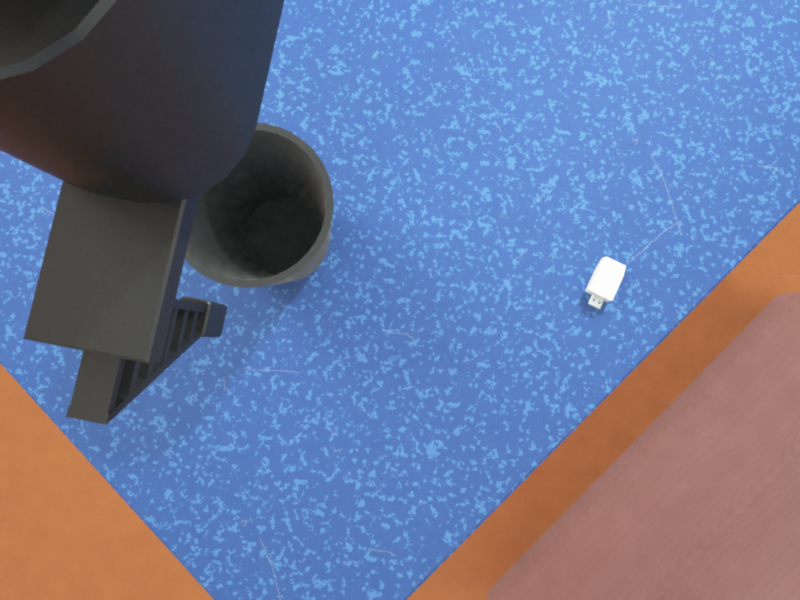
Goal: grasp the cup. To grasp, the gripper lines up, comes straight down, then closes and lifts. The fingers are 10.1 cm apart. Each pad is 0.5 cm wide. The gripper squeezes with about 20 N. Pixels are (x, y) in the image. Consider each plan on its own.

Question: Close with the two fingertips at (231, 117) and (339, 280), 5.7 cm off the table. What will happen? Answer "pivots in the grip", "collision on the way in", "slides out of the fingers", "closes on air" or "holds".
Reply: holds

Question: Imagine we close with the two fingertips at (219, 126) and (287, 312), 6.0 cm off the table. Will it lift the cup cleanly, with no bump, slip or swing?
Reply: Yes

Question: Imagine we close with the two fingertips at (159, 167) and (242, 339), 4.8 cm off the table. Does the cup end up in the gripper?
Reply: No.
